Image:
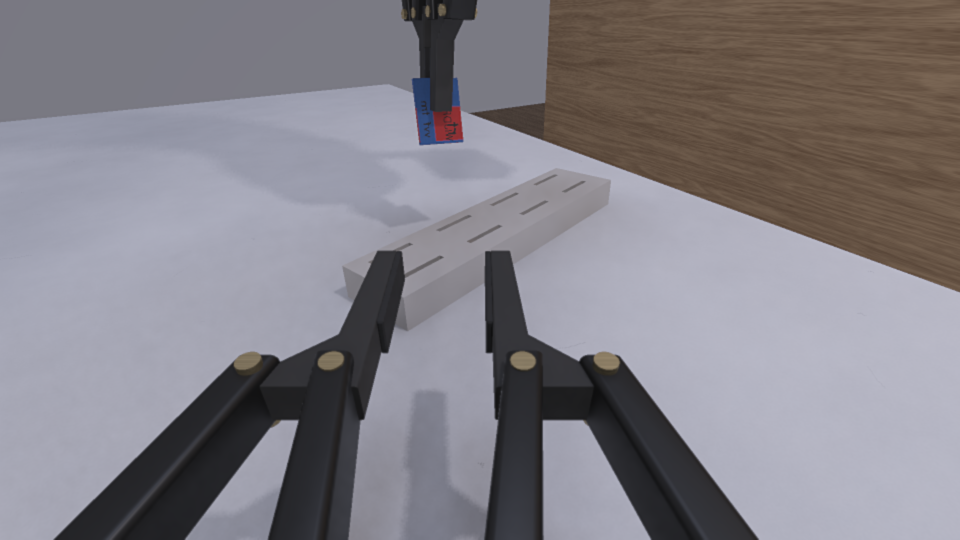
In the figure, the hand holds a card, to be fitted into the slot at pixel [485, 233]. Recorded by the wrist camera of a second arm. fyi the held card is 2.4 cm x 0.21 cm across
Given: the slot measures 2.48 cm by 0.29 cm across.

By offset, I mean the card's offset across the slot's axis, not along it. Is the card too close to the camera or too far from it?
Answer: Too far
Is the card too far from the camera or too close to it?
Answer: Too far from the camera, by 31.9 mm.
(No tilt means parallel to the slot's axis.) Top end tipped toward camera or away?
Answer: away
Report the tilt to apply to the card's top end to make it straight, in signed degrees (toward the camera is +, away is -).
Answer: +17°
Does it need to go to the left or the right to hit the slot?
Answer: right
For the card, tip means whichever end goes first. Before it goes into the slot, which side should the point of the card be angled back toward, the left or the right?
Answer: It should be angled back toward the left.
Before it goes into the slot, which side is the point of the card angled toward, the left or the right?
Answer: It's angled toward the right.
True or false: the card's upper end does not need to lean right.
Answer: false
